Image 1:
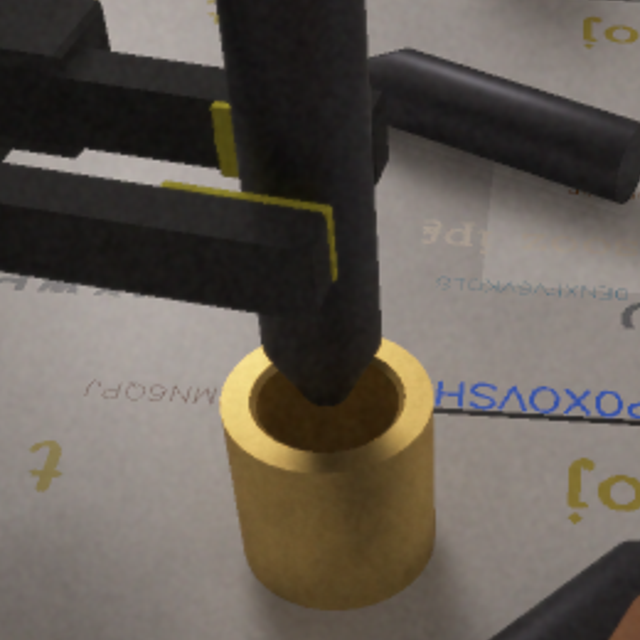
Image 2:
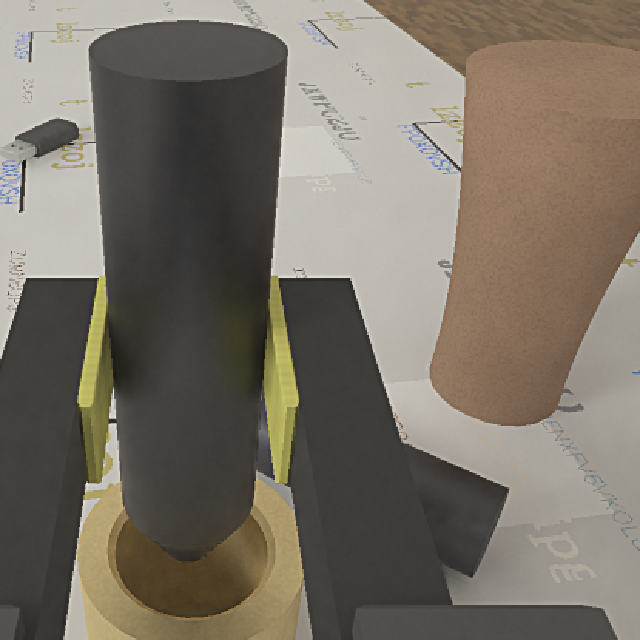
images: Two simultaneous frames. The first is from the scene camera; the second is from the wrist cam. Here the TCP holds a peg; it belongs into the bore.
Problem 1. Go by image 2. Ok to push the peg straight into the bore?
Yes. It's lined up and straight, so slide it straight in.
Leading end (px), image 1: (326, 391)
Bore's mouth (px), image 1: (327, 397)
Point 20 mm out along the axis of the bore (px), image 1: (320, 315)
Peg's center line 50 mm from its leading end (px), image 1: (306, 164)
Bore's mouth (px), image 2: (191, 544)
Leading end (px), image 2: (188, 541)
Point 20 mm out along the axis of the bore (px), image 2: (191, 465)
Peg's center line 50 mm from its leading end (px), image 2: (188, 309)
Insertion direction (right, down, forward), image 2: [0.00, 0.81, 0.59]
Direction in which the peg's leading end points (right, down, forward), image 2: [0.00, 0.81, 0.59]
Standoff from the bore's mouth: 1.1 mm
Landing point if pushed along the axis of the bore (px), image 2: (188, 545)
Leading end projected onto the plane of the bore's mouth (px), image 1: (327, 395)

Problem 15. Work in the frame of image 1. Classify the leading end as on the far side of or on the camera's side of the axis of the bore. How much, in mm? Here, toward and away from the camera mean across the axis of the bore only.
Far side, 0.6 mm
